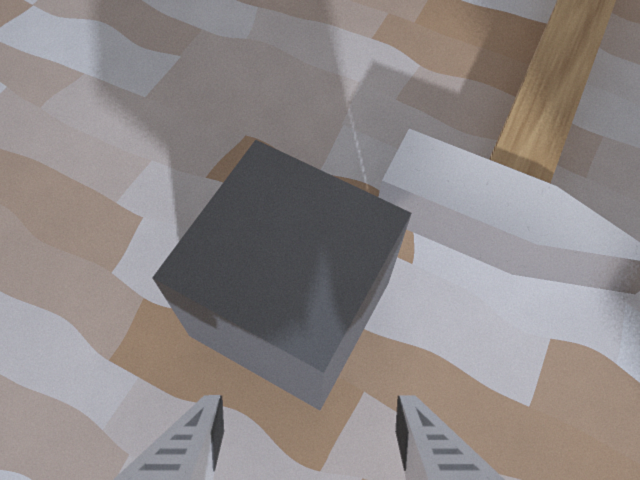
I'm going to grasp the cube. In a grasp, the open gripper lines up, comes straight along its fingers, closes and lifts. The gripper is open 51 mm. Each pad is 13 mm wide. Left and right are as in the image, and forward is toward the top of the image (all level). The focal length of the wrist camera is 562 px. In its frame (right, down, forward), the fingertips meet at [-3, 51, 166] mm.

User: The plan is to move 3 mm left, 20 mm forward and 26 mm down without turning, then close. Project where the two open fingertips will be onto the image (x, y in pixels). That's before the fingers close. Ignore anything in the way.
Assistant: [229, 366] and [374, 367]

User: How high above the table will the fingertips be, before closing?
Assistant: 38 mm

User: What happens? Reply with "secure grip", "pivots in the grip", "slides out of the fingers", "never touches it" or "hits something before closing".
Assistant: slides out of the fingers

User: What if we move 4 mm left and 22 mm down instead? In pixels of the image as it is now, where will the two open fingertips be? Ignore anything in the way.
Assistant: [221, 425] and [376, 425]

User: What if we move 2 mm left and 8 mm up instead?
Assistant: [214, 408] and [394, 408]

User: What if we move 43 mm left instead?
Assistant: [78, 413] and [252, 413]

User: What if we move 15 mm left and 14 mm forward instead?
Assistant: [178, 365] and [344, 365]

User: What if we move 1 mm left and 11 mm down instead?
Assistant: [225, 419] and [388, 420]

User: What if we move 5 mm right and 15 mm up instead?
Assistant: [232, 404] and [420, 404]
